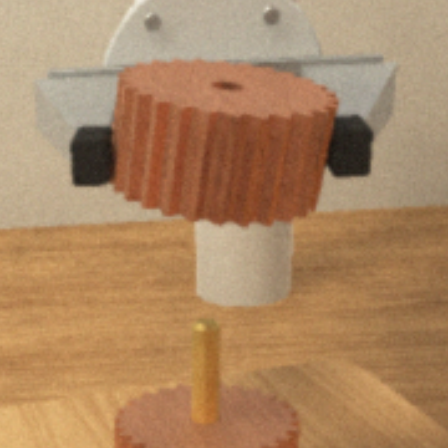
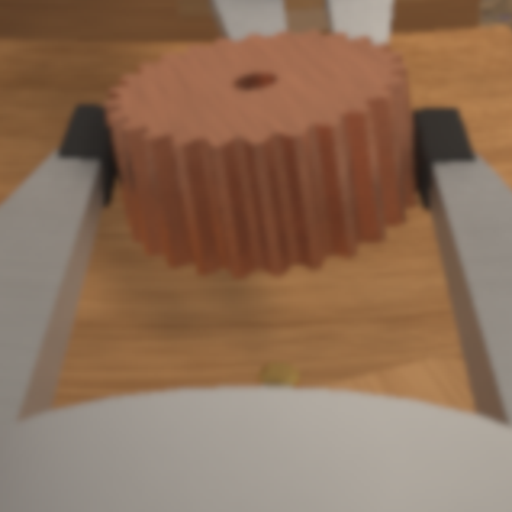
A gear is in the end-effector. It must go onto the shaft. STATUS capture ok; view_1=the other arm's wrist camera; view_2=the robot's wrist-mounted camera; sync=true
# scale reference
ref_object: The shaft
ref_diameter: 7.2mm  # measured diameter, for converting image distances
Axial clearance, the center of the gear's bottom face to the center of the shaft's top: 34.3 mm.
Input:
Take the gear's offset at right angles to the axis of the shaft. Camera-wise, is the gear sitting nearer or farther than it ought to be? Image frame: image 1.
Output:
nearer
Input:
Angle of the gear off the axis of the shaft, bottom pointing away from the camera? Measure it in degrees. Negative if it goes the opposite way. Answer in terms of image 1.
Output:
6
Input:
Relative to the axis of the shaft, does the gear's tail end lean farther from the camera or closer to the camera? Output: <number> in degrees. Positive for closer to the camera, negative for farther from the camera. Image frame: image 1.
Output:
6
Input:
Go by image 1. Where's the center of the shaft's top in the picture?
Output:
(205, 321)
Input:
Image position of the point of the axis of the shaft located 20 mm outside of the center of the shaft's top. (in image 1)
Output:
(206, 242)
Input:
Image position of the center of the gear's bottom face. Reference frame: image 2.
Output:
(273, 202)
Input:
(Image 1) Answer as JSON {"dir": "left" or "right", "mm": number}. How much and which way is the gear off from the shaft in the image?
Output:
{"dir": "right", "mm": 1}
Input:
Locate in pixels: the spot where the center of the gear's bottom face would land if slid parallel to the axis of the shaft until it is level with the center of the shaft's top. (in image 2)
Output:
(271, 349)
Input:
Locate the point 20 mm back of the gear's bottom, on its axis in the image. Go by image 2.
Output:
(257, 96)
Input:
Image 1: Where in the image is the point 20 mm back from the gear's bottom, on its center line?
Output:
(226, 99)
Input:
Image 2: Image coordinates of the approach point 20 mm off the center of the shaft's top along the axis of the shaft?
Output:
(280, 288)
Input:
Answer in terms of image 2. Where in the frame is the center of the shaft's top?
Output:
(279, 371)
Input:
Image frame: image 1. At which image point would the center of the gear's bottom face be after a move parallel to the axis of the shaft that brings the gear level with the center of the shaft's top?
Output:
(212, 329)
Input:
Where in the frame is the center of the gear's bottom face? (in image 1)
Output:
(212, 188)
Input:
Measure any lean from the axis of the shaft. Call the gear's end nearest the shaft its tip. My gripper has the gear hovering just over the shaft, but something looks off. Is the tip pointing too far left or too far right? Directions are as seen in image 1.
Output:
Too far left.
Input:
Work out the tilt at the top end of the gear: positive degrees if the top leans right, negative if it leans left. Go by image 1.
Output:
+8°
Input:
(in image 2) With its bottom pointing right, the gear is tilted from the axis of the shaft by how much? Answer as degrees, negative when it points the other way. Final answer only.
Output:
8
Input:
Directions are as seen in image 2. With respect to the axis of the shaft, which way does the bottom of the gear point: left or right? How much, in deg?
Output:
right, 8 degrees
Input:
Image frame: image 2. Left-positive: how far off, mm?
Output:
1 mm
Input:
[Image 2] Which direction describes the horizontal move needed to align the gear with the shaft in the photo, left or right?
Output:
Right
